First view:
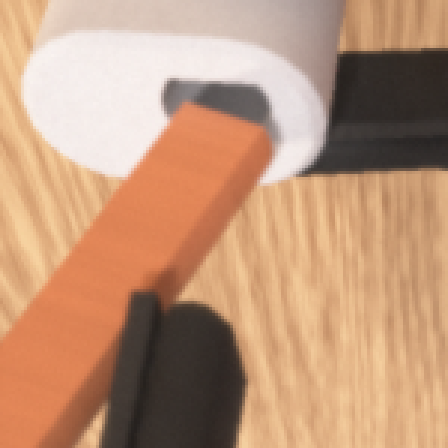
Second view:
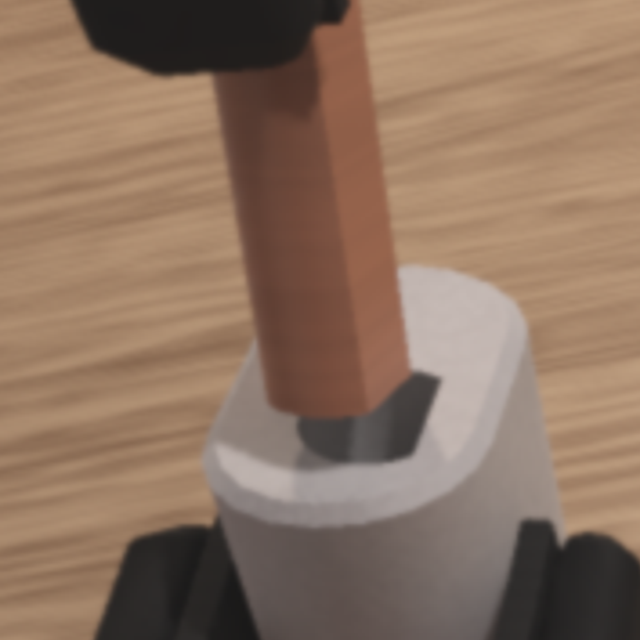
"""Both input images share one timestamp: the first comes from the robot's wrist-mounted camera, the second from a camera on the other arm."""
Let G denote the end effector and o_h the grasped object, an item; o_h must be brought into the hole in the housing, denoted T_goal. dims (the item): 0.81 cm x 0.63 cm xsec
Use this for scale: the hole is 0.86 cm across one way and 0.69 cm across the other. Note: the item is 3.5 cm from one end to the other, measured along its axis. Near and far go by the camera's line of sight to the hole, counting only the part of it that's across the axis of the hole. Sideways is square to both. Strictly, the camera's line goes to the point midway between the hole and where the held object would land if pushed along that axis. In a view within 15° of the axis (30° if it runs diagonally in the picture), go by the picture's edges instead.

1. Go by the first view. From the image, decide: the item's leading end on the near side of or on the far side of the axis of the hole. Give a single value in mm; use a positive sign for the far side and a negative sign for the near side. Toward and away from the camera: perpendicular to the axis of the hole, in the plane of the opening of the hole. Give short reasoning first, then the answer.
The first view: tip at (226, 136), hole at (216, 107)
The second view: tip at (347, 391), hole at (380, 415)
Let g be the gap along the axis, d the offset away from the first view's camera, and s the offset to the right in the first view
s ≈ 1.2 mm
In the first view it looks 2.1 mm out along the axis: 0.66 g + 0.75 d = 2.1
In the second view it looks -1.3 mm across the axis (right is positive): -0.8 d - 0.6 s = -1.3
Solving: g = 2.4 mm, d = 0.7 mm
Answer: 0.7
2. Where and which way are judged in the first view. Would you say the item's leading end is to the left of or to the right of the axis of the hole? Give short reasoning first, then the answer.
Tip at (226, 136), hole at (216, 107)
Gap along the axis ≈ 2.3 mm
Pushed straight in, it lands at (230, 117)
Its miss has a component of 15.6 px right
Scale that way ≈ 13.07 px/mm
Offset = 15.6 / 13.07 = 1.2 mm
Answer: right
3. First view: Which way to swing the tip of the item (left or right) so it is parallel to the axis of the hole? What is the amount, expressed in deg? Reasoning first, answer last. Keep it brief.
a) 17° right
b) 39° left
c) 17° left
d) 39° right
Tip at (226, 136)
30 mm back along its center line: (27, 408)
If it were straight, that would be at (161, 425)
The difference has a component of 136.0 px left
At about 15.45 px/mm, that's 136.0 / 15.45 = 8.8 mm
Its tail end leans asin(8.8 / 30) = 17° that way, so its tip points right
Answer: c
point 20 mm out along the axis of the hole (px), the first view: (175, 285)
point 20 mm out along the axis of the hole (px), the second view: (295, 86)
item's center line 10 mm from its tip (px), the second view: (319, 208)
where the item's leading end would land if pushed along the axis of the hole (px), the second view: (356, 425)
